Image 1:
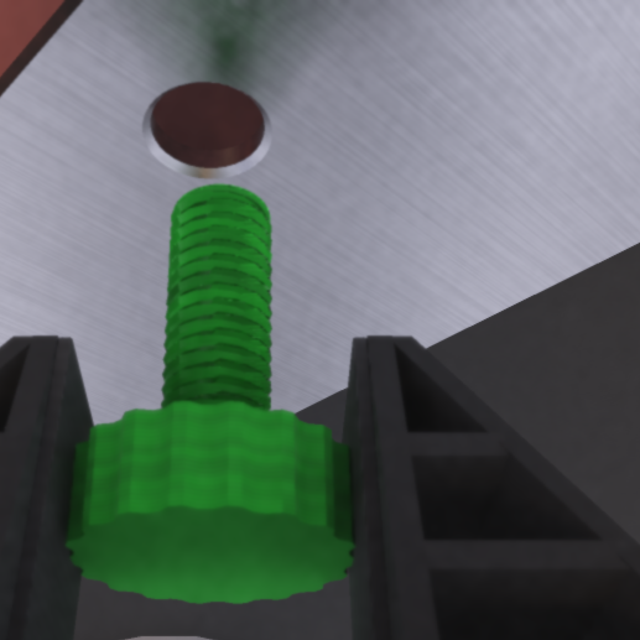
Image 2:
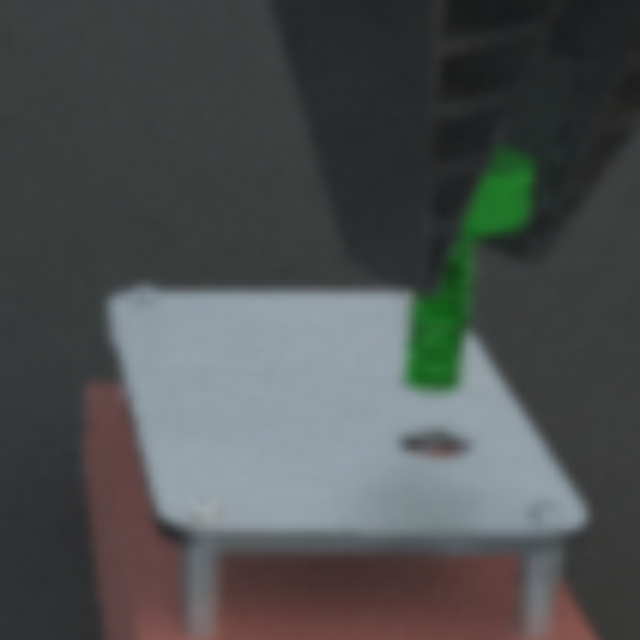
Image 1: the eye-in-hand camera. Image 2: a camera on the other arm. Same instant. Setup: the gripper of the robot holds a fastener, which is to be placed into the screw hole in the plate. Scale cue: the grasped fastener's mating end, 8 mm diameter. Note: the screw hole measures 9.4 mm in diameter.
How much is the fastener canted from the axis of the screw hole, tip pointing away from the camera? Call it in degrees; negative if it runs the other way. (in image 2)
0
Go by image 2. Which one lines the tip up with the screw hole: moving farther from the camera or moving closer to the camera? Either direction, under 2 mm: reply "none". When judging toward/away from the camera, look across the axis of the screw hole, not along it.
none
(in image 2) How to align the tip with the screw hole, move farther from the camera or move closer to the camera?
Farther
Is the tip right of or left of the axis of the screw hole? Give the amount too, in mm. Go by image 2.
1.2 mm left
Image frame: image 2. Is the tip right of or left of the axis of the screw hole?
Left
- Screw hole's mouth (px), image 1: [207, 133]
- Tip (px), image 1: [221, 216]
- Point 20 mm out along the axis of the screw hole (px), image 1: [200, 341]
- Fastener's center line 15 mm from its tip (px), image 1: [217, 381]
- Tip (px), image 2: [431, 384]
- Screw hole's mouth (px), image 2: [435, 442]
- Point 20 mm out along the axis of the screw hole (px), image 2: [450, 291]
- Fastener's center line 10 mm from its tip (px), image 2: [439, 308]
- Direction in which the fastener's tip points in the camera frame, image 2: [-0.03, 0.87, 0.49]
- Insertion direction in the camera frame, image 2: [-0.03, 0.87, 0.49]
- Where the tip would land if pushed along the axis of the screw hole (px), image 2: [425, 443]
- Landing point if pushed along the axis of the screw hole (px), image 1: [223, 139]
